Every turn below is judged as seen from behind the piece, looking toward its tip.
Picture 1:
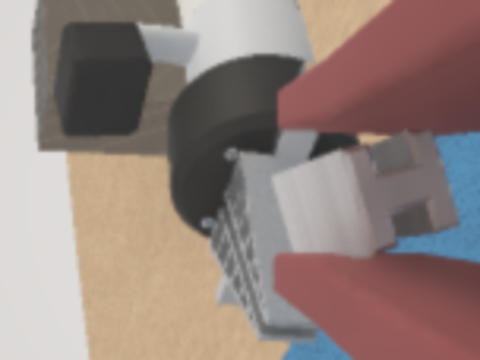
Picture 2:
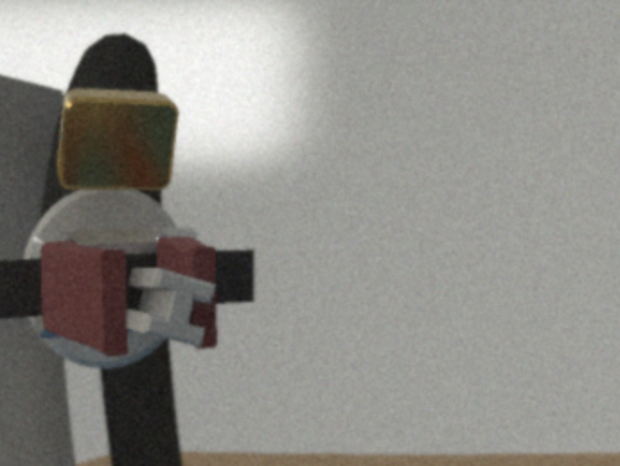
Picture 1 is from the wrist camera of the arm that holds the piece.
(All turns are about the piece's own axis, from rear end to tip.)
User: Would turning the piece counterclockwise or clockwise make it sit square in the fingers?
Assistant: clockwise
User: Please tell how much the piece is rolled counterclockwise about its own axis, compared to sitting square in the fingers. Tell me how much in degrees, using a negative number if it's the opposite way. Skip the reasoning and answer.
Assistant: 17
